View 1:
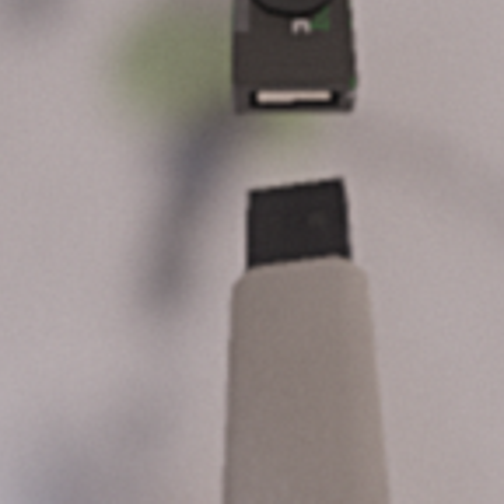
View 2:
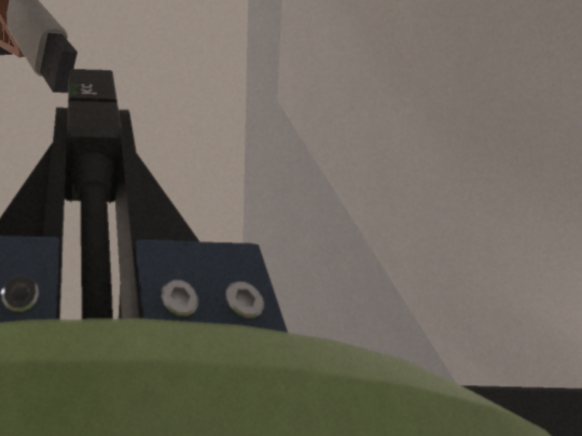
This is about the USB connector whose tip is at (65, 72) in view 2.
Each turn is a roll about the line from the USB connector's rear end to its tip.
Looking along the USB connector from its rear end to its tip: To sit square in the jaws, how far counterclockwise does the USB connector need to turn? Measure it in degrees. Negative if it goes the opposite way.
-11
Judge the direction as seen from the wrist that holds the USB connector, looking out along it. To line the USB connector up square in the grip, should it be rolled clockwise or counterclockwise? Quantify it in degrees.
11 degrees clockwise
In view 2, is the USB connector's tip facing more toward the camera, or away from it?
toward
